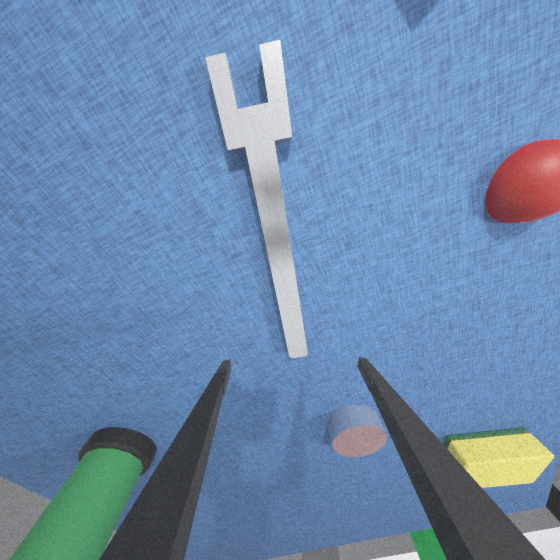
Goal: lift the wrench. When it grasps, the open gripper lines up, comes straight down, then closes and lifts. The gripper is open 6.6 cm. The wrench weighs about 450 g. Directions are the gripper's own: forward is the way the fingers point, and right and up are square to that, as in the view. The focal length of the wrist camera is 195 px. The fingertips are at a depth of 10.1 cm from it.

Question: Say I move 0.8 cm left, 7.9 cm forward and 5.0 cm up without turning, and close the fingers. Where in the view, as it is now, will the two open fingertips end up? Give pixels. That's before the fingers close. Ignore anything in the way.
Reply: (235, 234) and (319, 234)

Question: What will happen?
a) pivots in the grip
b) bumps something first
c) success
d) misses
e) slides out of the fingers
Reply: c

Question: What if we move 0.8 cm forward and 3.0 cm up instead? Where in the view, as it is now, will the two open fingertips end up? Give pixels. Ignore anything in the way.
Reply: (228, 304) and (361, 303)

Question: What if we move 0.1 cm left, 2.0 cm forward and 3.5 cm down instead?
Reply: (241, 377) and (337, 376)
